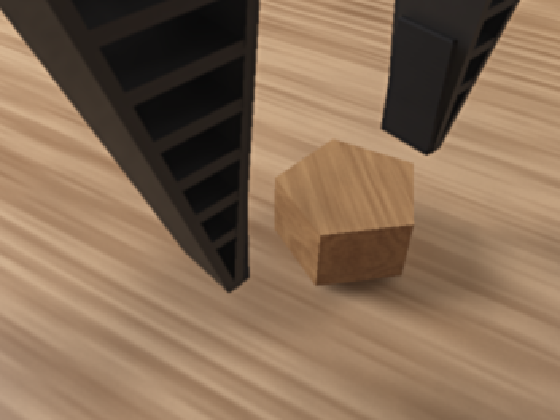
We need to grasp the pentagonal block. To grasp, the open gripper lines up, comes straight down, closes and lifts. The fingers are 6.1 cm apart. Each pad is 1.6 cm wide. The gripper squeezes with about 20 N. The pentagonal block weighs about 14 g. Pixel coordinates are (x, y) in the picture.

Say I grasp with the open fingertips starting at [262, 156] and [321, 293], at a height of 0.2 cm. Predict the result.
It's held firmly, and lifts cleanly.
